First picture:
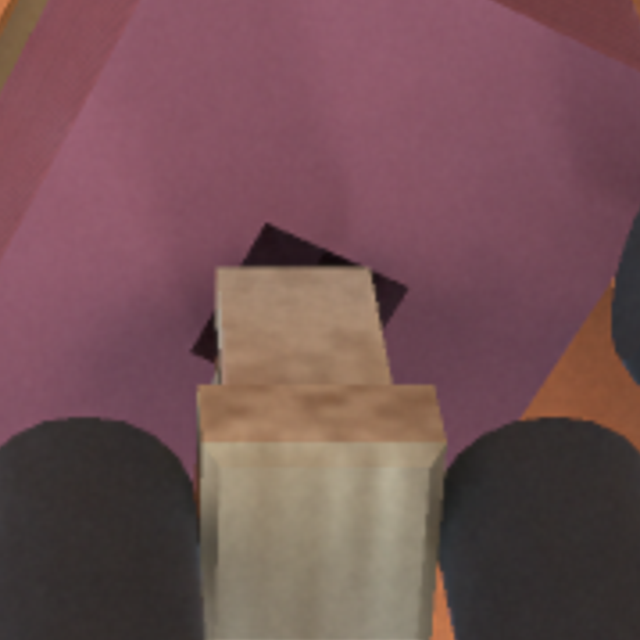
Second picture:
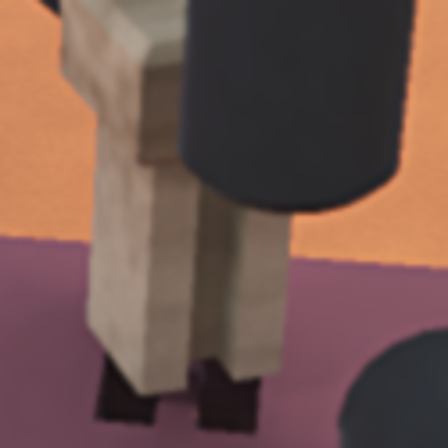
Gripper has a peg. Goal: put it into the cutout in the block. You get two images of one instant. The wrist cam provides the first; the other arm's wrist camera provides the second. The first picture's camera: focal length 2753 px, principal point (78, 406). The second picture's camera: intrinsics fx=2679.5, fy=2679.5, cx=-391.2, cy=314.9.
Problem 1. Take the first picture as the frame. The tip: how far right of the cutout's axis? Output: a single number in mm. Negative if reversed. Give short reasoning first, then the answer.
Tip at (290, 334), cutout at (298, 320)
Gap along the axis ≈ 2.6 mm
Pushed straight in, it lands at (287, 315)
Its miss has a component of 10.6 px left
Scale that way ≈ 15.2 px/mm
Offset = 10.6 / 15.2 = 0.7 mm
Answer: -0.7
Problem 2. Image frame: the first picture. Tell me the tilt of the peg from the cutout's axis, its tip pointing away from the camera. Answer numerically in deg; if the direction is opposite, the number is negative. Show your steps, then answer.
Tip at (290, 334)
20 mm back along its center line: (312, 499)
If it were straight, that would be at (312, 499)
The difference has a component of 0.0 px towards the camera
At about 14.41 px/mm, that's 0.0 / 14.41 = 0.0 mm
Its back end leans asin(0.0 / 20) = 0° that way
Answer: 0
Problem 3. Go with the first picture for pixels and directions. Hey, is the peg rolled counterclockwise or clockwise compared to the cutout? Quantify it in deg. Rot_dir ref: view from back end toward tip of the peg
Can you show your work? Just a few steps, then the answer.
Across its tip, its midline runs from (214, 334) to (365, 334)
Matched to the cutout, that would run from (223, 305) to (355, 364)
So it's rolled about 26° counterclockwise
Answer: 26° counterclockwise
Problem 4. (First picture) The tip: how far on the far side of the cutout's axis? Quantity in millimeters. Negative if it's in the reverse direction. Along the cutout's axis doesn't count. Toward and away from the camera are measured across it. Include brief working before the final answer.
The first picture: tip at (290, 334), cutout at (298, 320)
The second picture: tip at (182, 347), cutout at (179, 386)
Let g be the gap along the axis, d the offset away from the first picture's camera, and s the offset to the right in the first picture
s ≈ -0.7 mm
In the first picture it looks 0.8 mm out along the axis: 0.48 g + 0.88 d = 0.8
In the second picture it looks 2.6 mm out along the axis: 0.85 g - 0.29 d - 0.44 s = 2.6
Solving: g = 2.5 mm, d = -0.5 mm
Answer: -0.5
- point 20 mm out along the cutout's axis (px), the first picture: (322, 480)
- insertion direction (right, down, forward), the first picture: [0.00, -0.50, 0.86]
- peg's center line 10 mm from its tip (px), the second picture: (190, 217)
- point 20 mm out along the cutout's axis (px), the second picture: (196, 122)
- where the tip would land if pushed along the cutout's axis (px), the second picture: (180, 379)
